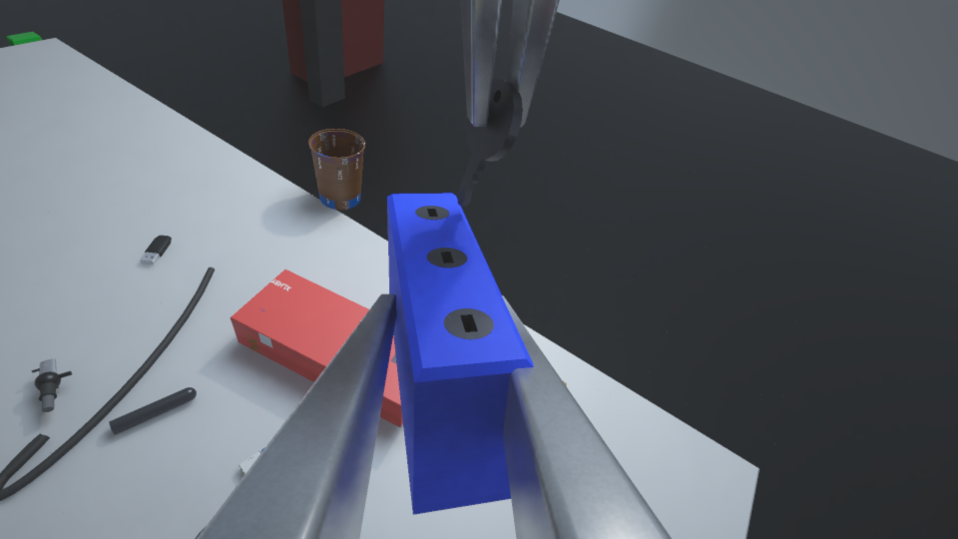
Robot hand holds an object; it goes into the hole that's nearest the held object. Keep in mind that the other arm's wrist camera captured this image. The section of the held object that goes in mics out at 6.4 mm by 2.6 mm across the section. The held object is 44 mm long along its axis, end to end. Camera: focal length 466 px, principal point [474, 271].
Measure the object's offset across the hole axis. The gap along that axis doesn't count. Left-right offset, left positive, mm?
-10.4 mm

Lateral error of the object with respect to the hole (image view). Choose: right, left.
Right

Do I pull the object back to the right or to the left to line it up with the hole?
left

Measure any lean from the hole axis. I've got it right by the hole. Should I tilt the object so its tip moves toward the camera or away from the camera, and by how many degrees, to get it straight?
Tip away from the camera, 2°

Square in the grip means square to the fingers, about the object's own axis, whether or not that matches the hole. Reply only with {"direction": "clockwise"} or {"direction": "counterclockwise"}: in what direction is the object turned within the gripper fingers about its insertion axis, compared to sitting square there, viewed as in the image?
{"direction": "counterclockwise"}

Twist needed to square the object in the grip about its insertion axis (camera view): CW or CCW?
CW

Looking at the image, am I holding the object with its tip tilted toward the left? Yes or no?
Yes

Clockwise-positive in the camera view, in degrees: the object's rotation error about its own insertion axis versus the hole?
-16°

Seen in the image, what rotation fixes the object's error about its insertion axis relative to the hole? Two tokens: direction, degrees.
clockwise 16

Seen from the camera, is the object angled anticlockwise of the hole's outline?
Yes

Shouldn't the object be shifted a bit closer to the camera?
Yes

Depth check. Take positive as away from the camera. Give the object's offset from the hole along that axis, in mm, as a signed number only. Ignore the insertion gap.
+1.6

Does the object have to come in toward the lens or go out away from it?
in
